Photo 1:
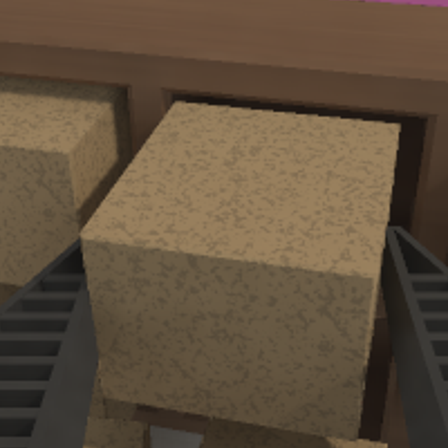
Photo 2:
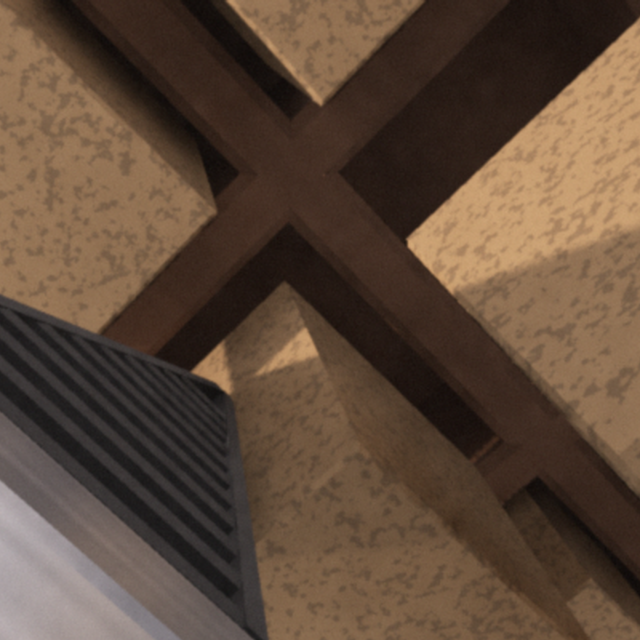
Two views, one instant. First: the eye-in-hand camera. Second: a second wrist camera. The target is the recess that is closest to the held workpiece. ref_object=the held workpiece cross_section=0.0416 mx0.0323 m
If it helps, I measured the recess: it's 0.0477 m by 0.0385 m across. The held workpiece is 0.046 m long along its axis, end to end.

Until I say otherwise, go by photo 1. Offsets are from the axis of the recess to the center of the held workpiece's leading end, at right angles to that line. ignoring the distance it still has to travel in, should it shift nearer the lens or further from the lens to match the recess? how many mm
further from the lens, 1.9 mm
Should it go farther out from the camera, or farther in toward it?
Farther out from the camera, 1.9 mm.
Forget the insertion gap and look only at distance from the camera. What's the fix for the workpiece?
Move it away from the camera.
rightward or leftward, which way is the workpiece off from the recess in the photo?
leftward
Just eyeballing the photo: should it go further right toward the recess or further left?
It should go further right.
